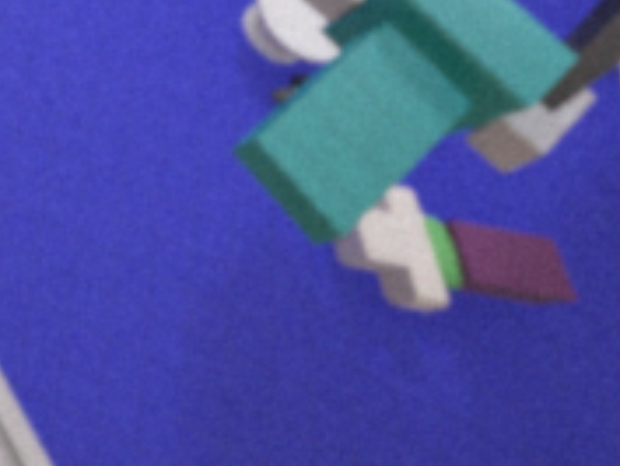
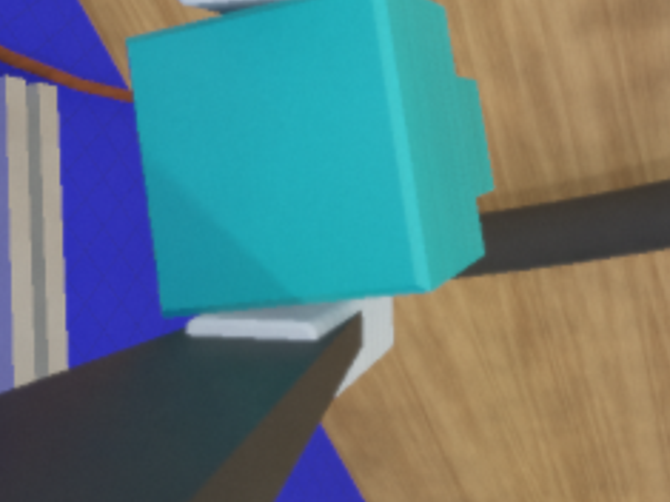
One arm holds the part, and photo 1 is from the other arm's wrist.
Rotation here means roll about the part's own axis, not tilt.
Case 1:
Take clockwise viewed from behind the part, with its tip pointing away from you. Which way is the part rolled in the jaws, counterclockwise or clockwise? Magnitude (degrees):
counterclockwise, 7 degrees

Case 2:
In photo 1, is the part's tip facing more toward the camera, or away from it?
toward

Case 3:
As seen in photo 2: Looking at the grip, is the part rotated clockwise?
no
